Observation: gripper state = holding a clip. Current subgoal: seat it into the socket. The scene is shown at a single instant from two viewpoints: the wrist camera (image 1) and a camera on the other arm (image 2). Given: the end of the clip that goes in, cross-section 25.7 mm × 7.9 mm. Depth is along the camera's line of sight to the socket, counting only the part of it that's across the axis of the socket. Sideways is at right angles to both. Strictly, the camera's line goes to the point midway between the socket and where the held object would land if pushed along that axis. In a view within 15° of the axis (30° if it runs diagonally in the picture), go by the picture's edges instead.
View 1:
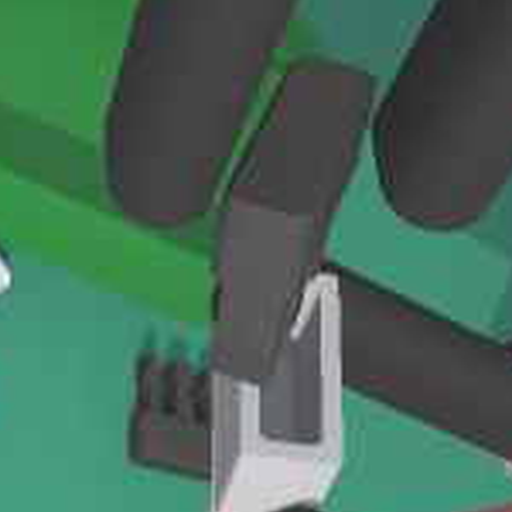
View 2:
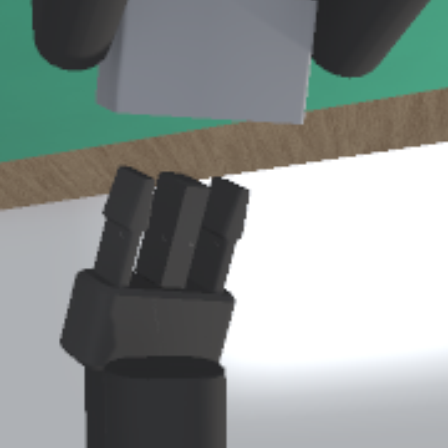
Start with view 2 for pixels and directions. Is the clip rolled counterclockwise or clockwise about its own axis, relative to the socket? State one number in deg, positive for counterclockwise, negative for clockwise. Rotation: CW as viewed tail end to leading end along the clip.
-19.1
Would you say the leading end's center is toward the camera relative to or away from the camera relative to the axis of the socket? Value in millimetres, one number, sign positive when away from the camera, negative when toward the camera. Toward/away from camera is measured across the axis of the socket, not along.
5.9
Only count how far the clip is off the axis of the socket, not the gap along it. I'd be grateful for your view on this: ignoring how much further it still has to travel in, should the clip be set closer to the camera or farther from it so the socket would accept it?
closer
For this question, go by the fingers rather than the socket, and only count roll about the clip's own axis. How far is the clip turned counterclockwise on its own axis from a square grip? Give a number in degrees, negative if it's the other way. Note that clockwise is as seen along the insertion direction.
-27.5
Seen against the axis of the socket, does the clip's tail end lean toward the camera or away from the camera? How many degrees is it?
away, 0.8°
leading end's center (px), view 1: (265, 318)
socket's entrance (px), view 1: (290, 361)
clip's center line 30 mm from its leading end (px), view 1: (297, 156)
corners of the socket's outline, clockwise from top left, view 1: (260, 282), (319, 288), (323, 447), (259, 439)
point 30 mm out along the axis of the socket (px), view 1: (340, 237)
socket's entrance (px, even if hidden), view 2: (196, 113)
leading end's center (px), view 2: (185, 177)
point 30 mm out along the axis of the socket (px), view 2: (178, 287)
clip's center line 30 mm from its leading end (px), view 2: (143, 338)
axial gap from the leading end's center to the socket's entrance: 12.0 mm
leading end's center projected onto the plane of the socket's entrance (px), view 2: (192, 109)
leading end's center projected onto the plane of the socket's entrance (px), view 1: (248, 364)
